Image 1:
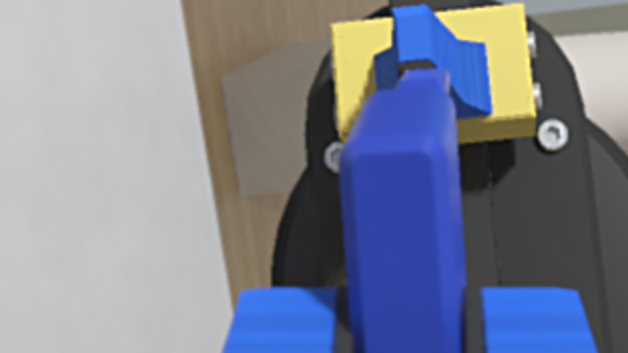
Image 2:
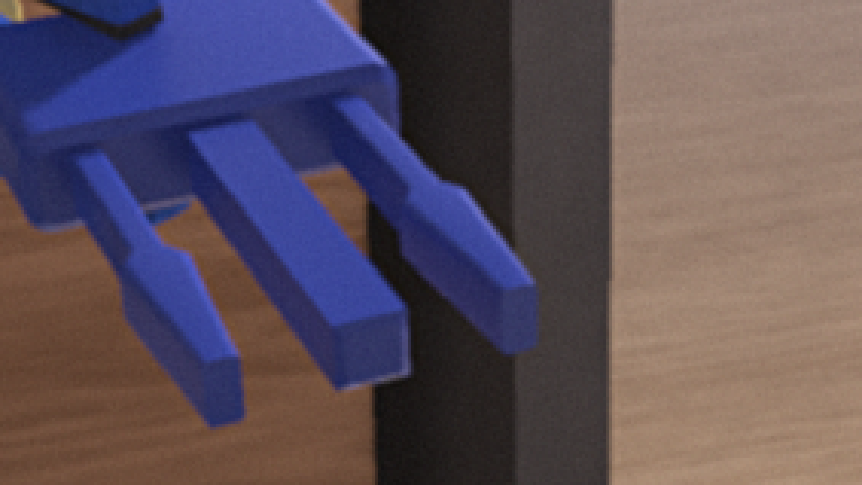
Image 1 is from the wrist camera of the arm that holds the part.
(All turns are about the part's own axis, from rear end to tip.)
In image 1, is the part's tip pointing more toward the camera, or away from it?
away

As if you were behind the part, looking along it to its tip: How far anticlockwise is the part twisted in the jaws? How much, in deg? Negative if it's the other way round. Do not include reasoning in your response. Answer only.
4

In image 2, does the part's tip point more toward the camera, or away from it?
toward

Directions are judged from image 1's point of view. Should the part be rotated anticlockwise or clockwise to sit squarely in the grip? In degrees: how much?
4° clockwise
